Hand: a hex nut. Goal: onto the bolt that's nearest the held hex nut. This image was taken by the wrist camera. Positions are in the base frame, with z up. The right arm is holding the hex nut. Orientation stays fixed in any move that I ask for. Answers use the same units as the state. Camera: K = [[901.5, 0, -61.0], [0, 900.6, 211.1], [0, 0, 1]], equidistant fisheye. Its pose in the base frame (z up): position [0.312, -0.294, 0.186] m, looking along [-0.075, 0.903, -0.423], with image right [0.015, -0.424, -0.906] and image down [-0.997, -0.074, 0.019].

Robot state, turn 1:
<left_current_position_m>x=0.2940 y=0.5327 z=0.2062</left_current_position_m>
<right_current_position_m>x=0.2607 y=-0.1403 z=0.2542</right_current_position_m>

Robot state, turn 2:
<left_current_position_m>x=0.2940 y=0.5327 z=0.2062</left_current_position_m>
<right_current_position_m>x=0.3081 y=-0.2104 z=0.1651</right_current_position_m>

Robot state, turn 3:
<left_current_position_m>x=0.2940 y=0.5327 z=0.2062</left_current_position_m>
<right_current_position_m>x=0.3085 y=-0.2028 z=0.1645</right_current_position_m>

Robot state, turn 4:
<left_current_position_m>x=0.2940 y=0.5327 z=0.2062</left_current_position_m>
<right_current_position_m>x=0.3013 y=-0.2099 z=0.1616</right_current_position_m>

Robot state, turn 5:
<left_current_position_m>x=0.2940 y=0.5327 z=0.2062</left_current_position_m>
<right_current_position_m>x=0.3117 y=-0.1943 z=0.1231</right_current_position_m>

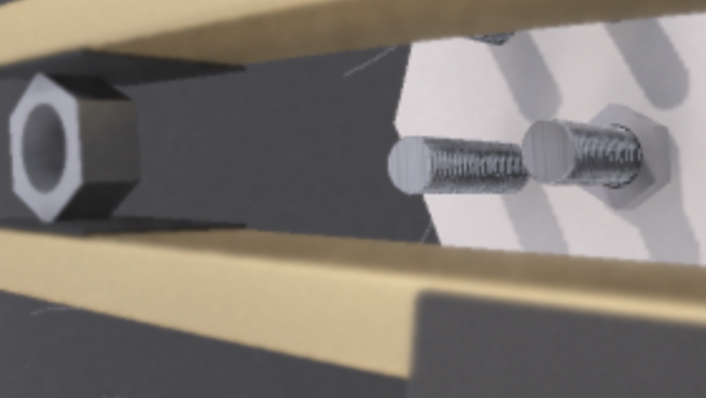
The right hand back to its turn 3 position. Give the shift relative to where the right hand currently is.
x=-0.0032 y=-0.0085 z=0.0414
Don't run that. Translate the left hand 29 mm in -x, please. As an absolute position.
x=0.2650 y=0.5327 z=0.2062
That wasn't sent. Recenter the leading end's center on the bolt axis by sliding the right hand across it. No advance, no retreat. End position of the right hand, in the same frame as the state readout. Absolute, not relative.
x=0.3105 y=-0.1961 z=0.1231
